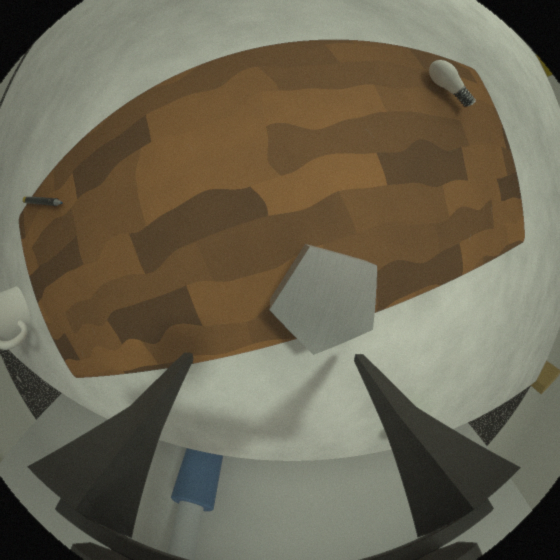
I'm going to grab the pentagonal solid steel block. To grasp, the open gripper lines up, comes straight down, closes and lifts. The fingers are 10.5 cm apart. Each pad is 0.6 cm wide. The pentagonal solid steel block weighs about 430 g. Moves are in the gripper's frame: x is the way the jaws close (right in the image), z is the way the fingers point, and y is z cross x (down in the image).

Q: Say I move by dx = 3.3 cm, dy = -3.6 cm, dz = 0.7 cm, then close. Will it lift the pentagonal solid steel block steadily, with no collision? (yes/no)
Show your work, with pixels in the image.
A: Open fingertips: (240, 302) and (401, 301)
Their height above the table: 1.3 cm
Way in: clear.
The fingers overlap it by 0.6 cm from their tips.
Width at the pads: 6.3 cm
Once gripped, the pads press on it head-on.
Weight: about 430 g
Center of mass: (327, 298), 0.4 cm horizontally from the middle of where it's gripped
The pads can hold that.
Answer: yes
